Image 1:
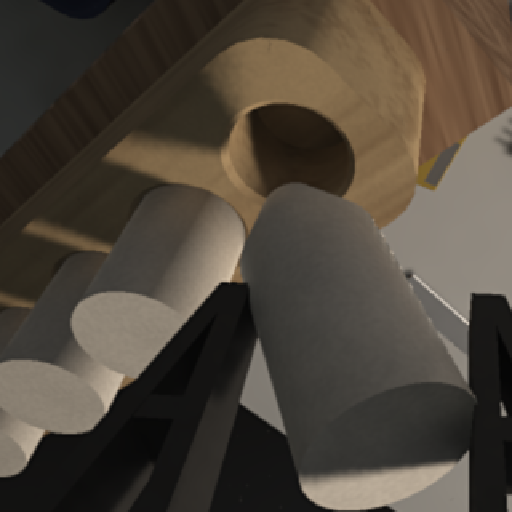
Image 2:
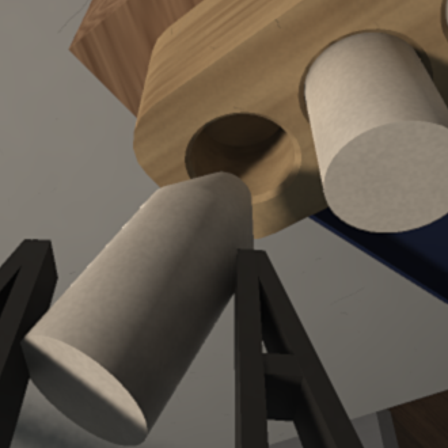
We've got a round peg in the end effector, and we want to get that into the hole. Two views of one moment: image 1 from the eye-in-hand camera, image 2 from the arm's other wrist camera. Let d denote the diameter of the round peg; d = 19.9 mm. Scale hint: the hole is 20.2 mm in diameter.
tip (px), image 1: (291, 207)
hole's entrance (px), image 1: (287, 160)
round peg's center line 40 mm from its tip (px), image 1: (379, 415)
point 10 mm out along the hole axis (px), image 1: (274, 196)
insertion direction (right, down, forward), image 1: [0.09, -0.61, 0.79]
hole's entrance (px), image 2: (242, 161)
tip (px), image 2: (228, 192)
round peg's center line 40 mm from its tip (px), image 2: (100, 365)
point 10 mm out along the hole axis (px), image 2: (243, 194)
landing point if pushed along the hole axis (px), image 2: (228, 156)
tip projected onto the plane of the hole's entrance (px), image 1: (304, 167)

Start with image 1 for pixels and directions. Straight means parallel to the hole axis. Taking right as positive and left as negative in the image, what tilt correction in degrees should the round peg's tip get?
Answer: 23°

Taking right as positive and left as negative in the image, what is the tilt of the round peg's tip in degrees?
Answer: -23°

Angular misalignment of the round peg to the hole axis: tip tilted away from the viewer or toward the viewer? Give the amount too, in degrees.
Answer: away, 10°

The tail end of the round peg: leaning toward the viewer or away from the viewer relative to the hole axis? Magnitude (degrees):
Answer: toward, 10°
